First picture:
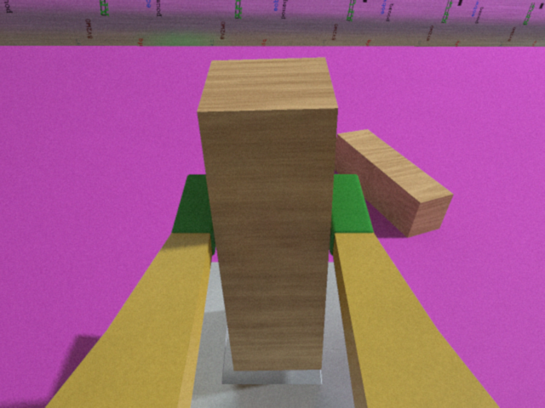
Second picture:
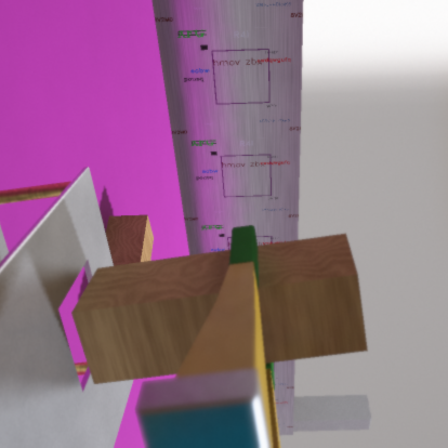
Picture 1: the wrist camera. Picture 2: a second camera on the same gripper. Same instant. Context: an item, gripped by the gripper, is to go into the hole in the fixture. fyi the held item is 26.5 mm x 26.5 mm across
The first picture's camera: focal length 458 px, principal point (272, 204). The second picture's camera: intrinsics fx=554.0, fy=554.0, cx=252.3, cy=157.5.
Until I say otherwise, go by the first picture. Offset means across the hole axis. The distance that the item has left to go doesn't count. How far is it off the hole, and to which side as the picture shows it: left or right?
1.7 mm to the right

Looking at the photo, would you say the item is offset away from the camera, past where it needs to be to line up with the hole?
Yes

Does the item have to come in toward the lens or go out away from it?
in

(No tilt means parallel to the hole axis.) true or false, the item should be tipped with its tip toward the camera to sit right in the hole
true

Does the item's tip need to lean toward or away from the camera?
It needs to lean toward the camera.

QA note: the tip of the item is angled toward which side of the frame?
Right

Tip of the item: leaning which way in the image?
Right

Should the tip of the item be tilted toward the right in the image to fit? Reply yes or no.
no
